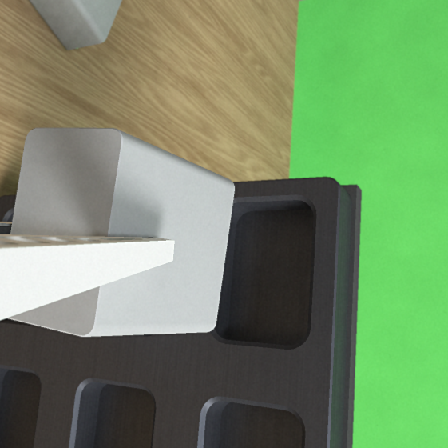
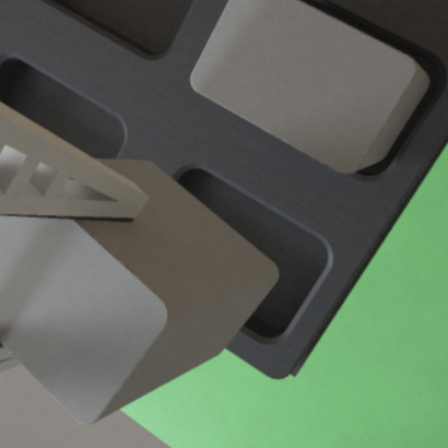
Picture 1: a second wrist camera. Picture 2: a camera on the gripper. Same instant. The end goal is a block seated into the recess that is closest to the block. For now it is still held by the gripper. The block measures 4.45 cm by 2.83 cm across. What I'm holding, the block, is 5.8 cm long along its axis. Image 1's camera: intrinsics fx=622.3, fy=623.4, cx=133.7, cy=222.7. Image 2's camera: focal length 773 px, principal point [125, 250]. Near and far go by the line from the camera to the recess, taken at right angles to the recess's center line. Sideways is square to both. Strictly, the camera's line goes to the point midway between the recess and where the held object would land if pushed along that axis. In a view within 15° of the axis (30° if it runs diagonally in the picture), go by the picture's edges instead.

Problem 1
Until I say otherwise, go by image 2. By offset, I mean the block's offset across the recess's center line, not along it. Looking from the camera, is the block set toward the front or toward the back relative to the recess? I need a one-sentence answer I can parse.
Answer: It is set toward the front.

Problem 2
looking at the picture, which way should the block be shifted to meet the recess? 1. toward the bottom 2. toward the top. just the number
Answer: 1

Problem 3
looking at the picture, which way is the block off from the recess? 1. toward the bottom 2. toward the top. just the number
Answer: 2

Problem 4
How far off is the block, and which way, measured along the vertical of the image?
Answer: 5 mm toward the top

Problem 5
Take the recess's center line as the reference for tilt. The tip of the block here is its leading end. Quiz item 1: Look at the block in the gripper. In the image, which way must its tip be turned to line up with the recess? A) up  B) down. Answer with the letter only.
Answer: A

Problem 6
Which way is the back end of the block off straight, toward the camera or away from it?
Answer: Away from the camera, by 3°.

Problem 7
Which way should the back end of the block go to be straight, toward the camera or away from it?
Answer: Toward the camera, by 3°.

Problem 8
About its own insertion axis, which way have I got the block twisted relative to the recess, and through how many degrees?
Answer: Clockwise, through 6 degrees.

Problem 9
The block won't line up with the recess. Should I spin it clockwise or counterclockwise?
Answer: Spin it 6° counterclockwise.
